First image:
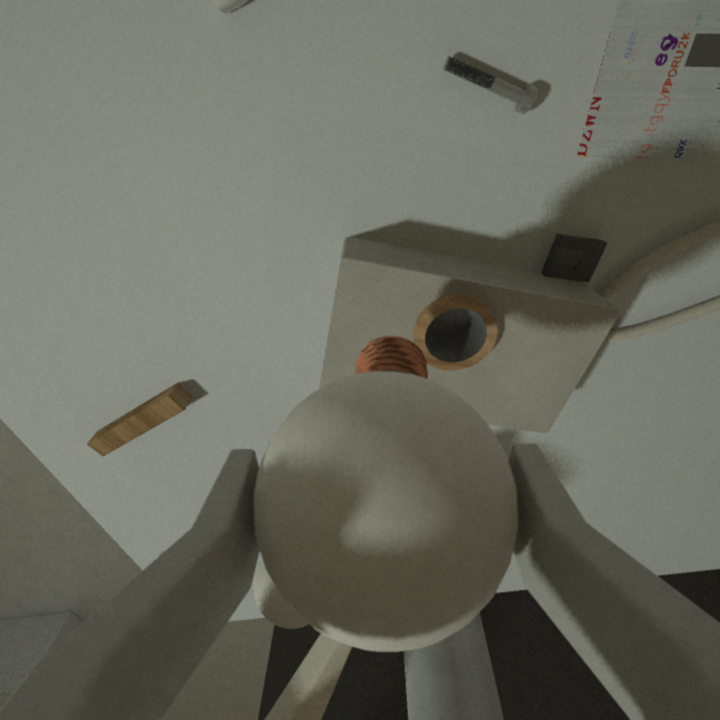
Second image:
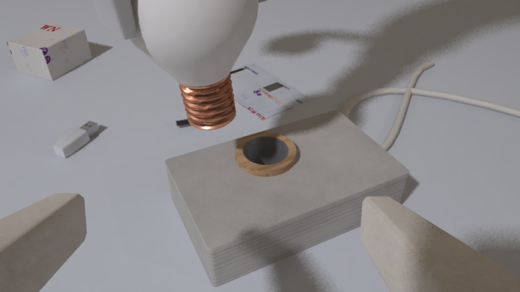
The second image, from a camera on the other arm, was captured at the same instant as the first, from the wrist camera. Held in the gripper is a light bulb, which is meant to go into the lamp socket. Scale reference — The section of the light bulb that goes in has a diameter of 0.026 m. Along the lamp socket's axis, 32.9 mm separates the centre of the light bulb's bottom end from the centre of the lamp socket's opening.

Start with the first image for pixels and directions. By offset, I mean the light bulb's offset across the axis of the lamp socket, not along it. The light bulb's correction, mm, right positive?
27.3 mm

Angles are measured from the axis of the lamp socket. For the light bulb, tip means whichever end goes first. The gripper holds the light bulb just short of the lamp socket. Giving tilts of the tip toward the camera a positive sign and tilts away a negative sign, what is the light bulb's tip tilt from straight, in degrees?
-3°

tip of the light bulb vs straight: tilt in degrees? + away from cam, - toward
+3°

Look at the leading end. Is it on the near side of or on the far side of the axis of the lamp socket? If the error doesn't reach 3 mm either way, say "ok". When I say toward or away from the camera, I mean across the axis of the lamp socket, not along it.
near side
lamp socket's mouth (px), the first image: [455, 336]
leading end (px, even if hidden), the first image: [391, 364]
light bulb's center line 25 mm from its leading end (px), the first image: [389, 406]
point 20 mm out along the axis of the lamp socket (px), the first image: [465, 361]
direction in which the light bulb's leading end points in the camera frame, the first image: [0.10, -0.51, 0.86]
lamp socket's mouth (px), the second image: [265, 150]
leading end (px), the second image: [212, 116]
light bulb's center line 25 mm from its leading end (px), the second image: [203, 74]
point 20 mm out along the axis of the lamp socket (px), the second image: [266, 122]
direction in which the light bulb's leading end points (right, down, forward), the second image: [0.09, 0.77, 0.63]
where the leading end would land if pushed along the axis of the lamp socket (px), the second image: [216, 164]
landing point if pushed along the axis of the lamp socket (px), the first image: [387, 323]
